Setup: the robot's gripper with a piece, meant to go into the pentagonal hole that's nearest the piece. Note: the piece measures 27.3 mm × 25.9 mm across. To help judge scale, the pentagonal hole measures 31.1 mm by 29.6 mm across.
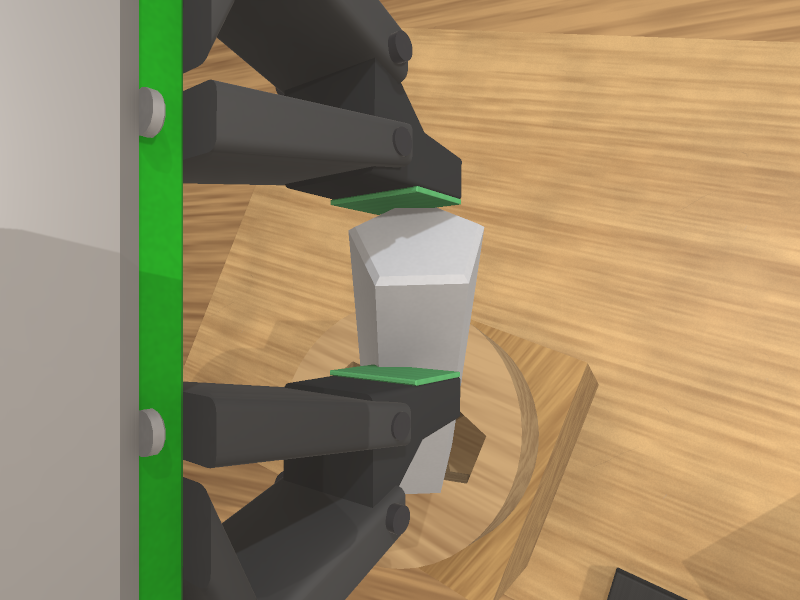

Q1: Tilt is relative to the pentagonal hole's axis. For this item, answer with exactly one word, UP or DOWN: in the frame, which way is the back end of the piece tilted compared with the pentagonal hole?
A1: UP
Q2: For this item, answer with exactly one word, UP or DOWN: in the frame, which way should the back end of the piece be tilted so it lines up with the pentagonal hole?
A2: DOWN
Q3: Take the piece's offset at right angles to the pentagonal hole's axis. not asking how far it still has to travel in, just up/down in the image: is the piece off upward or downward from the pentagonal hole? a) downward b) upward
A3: a
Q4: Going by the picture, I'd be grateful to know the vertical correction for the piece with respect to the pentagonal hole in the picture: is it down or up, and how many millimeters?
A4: Up, 4.8 mm
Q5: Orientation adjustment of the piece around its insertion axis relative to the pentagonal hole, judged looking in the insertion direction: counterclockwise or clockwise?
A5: clockwise
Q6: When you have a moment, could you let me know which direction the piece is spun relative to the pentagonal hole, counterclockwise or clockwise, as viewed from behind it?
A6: Counterclockwise
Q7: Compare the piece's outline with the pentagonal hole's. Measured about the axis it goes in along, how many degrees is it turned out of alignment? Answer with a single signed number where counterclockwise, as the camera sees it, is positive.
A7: +15 degrees
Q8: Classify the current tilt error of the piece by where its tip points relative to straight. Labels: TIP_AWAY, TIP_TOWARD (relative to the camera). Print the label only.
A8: TIP_AWAY
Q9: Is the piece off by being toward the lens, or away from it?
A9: Toward the lens, 0.9 mm.
